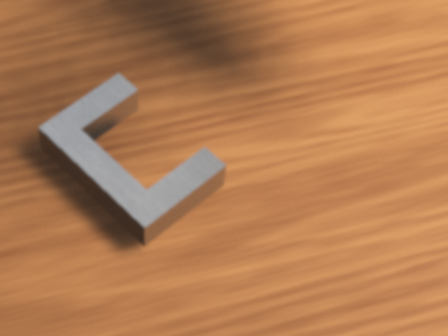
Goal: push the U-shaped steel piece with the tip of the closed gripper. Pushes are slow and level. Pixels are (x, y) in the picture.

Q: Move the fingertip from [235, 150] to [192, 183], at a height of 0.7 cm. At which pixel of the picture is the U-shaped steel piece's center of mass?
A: [121, 162]

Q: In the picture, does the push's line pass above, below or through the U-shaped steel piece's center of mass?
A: Below it

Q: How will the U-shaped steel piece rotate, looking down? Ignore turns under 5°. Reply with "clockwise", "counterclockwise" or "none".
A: clockwise
